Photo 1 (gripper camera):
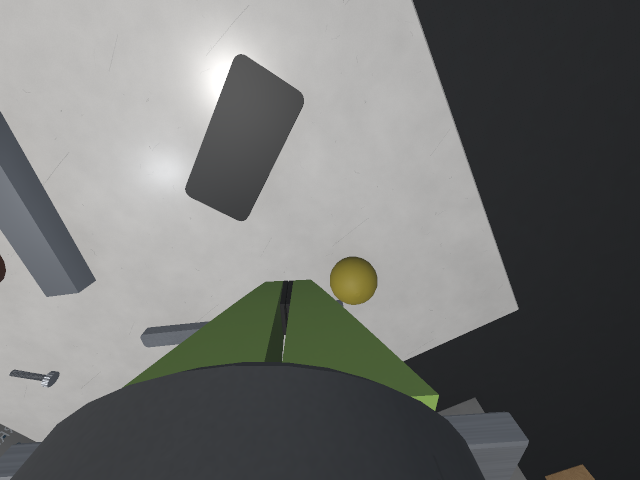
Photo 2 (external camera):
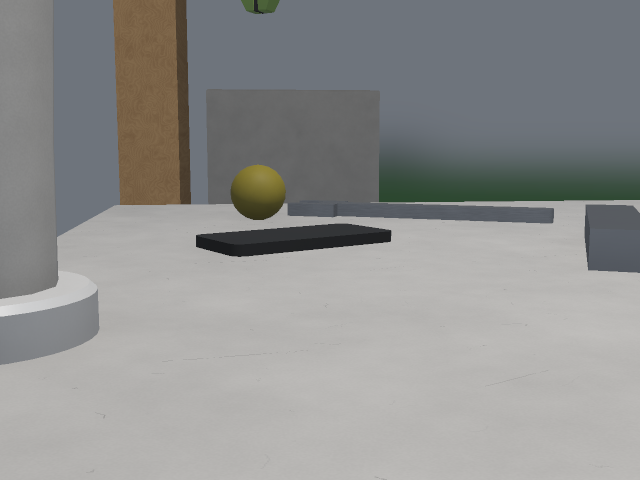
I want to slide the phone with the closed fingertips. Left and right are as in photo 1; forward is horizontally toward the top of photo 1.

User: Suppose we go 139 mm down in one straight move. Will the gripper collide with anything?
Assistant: No
